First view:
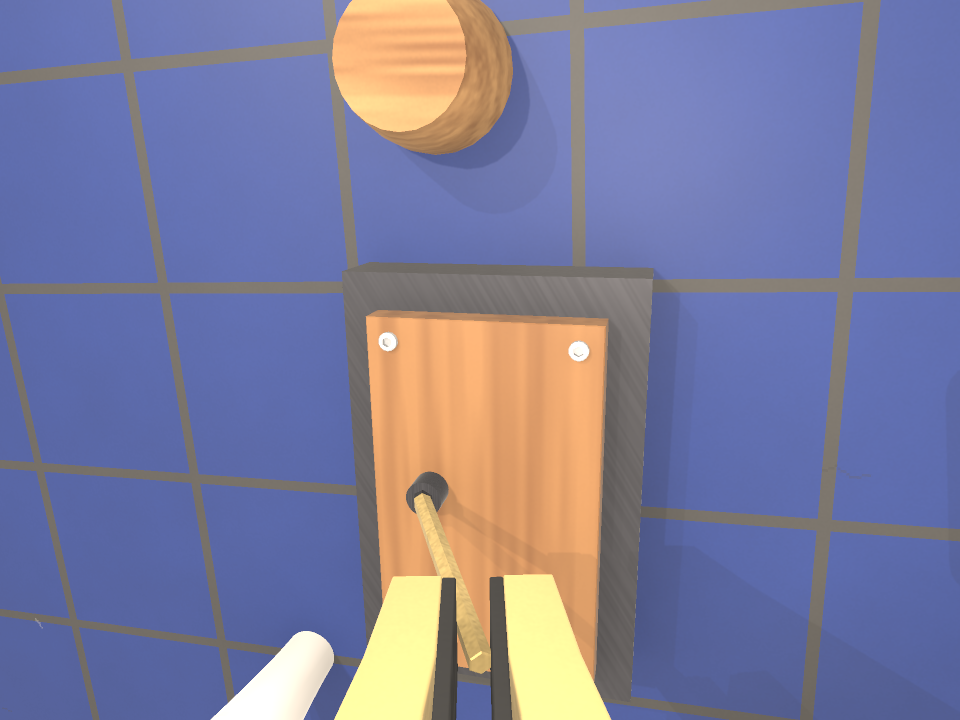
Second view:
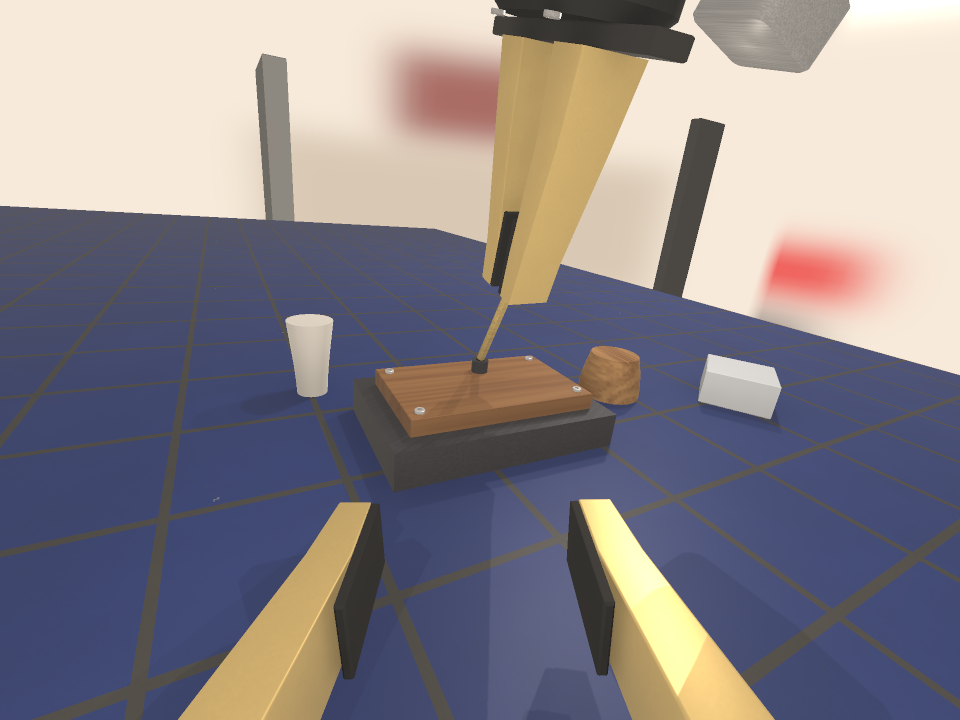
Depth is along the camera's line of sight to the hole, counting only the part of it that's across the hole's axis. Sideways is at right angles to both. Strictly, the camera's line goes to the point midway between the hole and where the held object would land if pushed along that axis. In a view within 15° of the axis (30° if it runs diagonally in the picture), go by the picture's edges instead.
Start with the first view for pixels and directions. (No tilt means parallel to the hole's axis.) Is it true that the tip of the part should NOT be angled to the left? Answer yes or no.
yes
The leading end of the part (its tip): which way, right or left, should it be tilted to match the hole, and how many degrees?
Right, 24°
